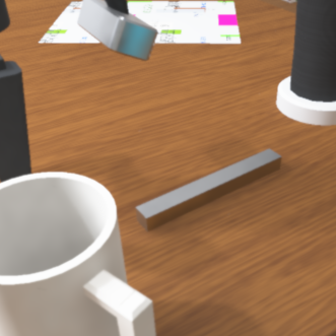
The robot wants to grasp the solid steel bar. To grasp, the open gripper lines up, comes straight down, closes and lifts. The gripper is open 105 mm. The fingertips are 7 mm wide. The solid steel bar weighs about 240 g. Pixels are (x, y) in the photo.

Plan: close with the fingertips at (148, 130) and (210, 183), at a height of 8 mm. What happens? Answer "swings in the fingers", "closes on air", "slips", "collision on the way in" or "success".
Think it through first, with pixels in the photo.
Way in: a finger hits the solid steel bar at (208, 180).
Answer: collision on the way in
